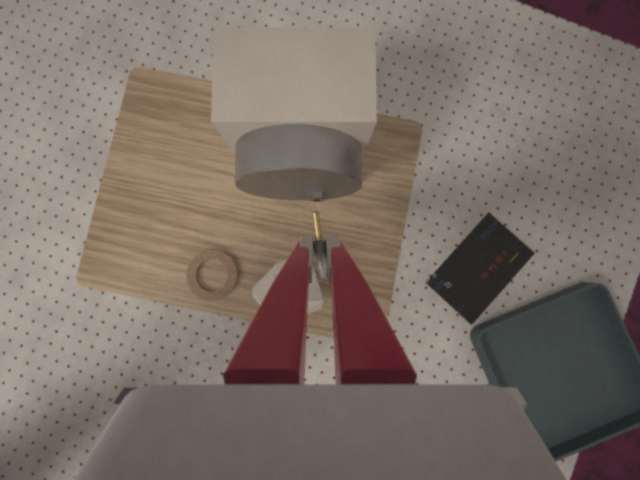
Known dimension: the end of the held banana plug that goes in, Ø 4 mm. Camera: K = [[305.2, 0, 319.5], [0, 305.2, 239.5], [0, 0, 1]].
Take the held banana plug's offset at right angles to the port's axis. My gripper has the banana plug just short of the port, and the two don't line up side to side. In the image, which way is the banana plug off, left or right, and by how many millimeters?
Left, 1.2 mm
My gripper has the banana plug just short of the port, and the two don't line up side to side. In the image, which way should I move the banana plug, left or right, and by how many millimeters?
Right, 1.2 mm
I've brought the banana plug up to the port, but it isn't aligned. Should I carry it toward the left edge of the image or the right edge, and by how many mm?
The right edge, 1.2 mm
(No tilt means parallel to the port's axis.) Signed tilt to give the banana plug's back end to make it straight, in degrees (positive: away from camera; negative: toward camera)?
-16°
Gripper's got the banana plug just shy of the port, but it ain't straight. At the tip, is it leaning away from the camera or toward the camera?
Toward
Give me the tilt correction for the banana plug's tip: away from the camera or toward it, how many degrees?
Away from the camera, 16°
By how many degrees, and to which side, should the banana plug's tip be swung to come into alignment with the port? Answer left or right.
8 degrees, right
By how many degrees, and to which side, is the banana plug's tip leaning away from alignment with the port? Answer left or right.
8 degrees, left
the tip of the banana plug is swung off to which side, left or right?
left
